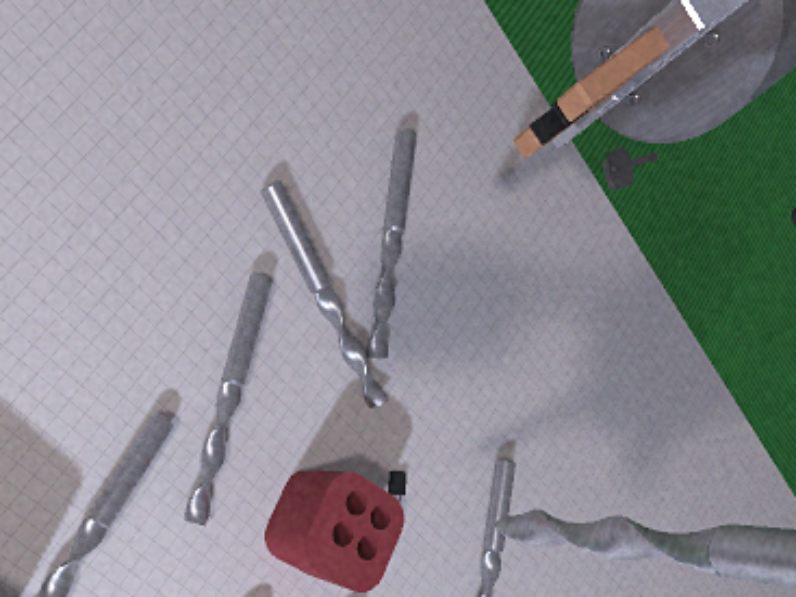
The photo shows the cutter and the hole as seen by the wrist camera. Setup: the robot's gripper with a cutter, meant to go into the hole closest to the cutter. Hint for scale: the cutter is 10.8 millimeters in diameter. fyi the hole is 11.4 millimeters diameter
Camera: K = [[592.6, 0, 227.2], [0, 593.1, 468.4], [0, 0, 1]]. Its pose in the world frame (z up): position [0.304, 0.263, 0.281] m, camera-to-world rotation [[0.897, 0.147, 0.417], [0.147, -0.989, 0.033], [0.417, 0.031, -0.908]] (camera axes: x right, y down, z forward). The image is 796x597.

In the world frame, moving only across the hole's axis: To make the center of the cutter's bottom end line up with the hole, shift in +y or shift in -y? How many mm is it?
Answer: 0 mm

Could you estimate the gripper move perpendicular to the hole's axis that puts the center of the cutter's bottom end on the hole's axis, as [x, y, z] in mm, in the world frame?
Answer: [4.7, 0.1, 0.0]

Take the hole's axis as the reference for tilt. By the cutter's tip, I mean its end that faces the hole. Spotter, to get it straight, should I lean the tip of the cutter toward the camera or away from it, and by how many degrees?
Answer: Toward the camera, 12°

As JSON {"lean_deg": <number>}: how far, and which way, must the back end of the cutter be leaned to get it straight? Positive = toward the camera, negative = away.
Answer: {"lean_deg": -12}

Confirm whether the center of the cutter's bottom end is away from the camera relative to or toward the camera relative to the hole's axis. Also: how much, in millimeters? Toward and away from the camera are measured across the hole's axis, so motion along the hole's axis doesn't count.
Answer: toward, 5 mm

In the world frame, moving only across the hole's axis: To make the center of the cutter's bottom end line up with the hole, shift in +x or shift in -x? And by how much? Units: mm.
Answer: +x, 5 mm

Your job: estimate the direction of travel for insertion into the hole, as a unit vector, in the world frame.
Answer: [0.00, 0.00, -1.00]
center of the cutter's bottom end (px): (509, 523)
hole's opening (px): (356, 502)
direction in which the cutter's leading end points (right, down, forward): [-0.22, 0.01, 0.98]
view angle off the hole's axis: 37 deg
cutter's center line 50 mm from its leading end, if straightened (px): (693, 548)
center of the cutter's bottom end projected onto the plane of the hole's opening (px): (348, 501)
